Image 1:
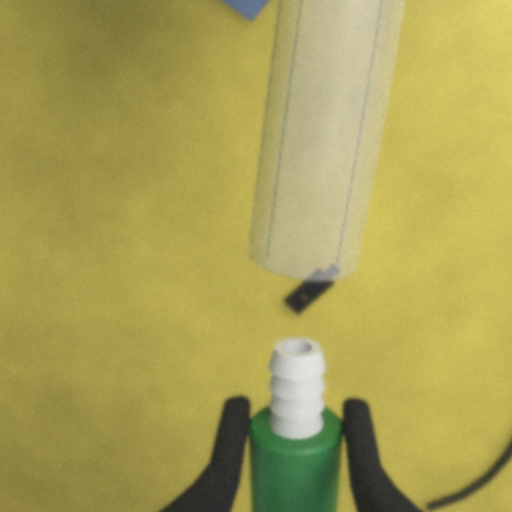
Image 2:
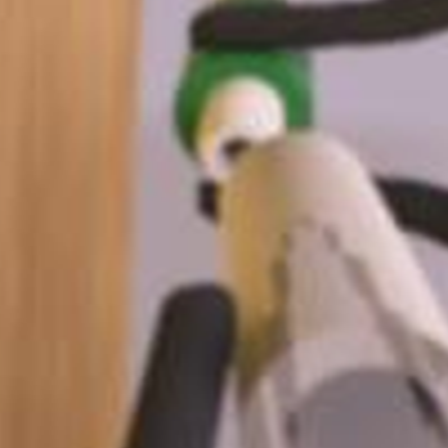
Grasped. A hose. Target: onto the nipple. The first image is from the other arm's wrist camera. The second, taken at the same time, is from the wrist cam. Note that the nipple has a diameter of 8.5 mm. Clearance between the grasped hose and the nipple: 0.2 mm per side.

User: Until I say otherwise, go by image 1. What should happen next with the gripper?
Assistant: Tilt the hose's rear end 7 degrees left and 4 degrees to the far side, pivoting on its leading end. Shift the hose 6 mm to the far side. Then guide it straight on.
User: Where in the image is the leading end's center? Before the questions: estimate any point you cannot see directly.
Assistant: (301, 259)
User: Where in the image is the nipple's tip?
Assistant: (297, 347)
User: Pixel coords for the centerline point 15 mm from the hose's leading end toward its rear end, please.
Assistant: (320, 141)
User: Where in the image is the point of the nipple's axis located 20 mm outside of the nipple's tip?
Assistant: (299, 209)
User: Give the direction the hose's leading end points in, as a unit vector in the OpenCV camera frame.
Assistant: [-0.13, 0.85, 0.51]
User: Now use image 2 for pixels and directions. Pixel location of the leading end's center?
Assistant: (295, 206)
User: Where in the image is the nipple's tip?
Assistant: (238, 157)
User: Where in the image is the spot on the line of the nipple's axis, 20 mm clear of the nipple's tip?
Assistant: (229, 234)
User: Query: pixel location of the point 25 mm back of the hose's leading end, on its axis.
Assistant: (319, 286)
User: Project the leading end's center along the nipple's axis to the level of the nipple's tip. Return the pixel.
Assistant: (296, 151)
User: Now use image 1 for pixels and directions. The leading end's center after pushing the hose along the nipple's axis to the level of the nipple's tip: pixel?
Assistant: (300, 365)
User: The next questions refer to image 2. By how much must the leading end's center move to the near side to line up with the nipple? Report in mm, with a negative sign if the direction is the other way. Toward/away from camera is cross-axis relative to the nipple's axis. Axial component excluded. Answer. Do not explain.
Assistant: -1
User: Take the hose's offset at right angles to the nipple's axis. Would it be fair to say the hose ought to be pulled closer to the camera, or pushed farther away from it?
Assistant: pushed
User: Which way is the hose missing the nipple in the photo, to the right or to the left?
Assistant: It's missing it to the right.
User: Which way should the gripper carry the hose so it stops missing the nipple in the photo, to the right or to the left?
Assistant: It should carry it to the left.
